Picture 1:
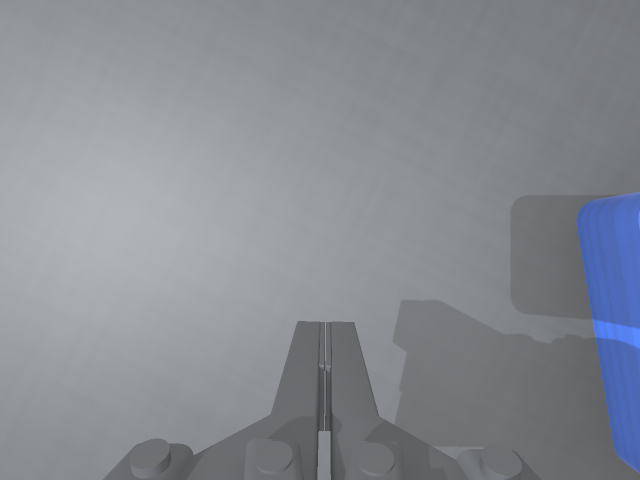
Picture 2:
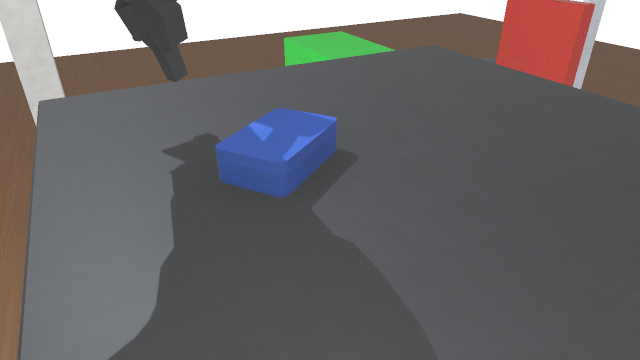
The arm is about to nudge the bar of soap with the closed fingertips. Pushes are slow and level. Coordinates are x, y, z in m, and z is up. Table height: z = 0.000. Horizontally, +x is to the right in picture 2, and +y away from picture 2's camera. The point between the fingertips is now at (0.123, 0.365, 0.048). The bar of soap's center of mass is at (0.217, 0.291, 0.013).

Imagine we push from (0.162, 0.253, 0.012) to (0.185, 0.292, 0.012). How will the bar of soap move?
It slides, and turns clockwise by about 20° (seen from above).
